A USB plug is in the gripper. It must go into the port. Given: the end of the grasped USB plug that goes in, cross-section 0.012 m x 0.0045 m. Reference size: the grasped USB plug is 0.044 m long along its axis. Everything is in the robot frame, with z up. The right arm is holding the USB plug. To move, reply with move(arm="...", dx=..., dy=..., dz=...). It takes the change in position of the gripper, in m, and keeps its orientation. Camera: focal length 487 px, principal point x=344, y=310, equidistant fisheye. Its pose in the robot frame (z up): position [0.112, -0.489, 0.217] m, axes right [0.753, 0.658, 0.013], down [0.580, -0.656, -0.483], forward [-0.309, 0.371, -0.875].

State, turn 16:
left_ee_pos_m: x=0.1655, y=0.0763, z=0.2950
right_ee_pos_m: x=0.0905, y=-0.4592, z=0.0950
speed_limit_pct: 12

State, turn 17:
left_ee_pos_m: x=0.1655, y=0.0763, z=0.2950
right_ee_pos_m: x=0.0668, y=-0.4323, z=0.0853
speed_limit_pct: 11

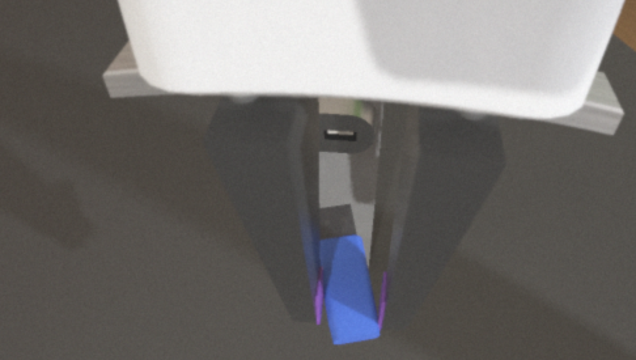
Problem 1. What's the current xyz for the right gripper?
x=0.0668, y=-0.4323, z=0.0853
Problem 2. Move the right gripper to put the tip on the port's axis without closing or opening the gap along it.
move(arm="right", dx=-0.0009, dy=-0.0006, dz=-0.0003)
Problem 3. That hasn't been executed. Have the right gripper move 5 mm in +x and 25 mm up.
move(arm="right", dx=0.0050, dy=0.0000, dz=0.0250)
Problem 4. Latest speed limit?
11%
